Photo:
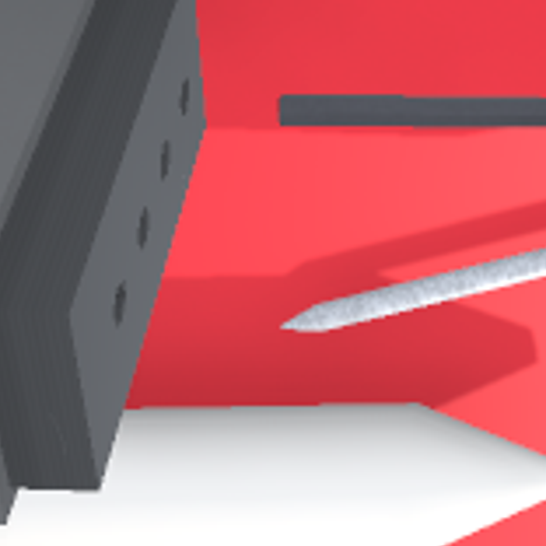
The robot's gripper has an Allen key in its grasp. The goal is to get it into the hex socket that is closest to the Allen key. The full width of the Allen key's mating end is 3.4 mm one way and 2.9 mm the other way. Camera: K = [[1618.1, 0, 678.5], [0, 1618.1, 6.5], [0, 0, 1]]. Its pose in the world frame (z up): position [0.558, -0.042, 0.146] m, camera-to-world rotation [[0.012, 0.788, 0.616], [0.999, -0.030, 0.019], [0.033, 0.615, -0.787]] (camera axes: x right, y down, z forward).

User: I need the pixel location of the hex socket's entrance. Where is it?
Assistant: [184, 97]

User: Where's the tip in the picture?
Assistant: [280, 109]

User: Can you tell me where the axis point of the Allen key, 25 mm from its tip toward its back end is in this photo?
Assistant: [527, 112]

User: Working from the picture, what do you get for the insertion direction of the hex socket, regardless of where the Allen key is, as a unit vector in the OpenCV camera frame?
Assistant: [-0.99, -0.07, -0.10]

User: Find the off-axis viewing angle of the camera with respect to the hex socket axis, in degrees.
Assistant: 79 degrees

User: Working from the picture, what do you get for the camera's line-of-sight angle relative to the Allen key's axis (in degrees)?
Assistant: 81 degrees

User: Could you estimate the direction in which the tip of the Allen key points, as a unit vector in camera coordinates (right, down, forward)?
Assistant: [-1.00, -0.02, -0.08]

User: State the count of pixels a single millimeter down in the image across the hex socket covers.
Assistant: 9.9

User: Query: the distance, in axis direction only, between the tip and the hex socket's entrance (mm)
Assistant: 9.6 mm

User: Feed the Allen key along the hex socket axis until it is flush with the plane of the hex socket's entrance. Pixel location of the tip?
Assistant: [184, 103]

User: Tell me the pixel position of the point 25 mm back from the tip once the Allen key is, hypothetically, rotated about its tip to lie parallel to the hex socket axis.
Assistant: [526, 124]

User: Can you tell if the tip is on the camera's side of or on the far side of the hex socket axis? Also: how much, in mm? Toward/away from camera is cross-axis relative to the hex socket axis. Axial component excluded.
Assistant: Camera's side, 0.2 mm

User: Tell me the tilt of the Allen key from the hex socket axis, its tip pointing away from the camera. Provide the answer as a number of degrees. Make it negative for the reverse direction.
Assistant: +1

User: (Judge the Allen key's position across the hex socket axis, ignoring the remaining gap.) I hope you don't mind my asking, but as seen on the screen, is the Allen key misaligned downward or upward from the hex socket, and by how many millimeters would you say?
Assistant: Downward, 0.7 mm

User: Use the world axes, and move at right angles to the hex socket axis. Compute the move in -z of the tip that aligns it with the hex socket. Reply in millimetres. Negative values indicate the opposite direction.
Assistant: +0.6

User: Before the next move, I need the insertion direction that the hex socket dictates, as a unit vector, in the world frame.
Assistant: [-0.12, -0.99, 0.00]

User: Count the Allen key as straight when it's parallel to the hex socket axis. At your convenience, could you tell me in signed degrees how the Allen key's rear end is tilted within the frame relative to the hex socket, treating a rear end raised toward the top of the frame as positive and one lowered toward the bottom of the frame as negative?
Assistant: +3°

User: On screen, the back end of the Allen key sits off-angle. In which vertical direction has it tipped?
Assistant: Up

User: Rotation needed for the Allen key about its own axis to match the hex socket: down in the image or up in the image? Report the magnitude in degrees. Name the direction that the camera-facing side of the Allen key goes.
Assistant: Unclear from this view: somewhere between 24 degrees up and 26 degrees down. I'd look again from closer, or from another side.

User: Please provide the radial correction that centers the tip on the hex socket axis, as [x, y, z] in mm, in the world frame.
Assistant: [-0.4, 0.0, -0.6]
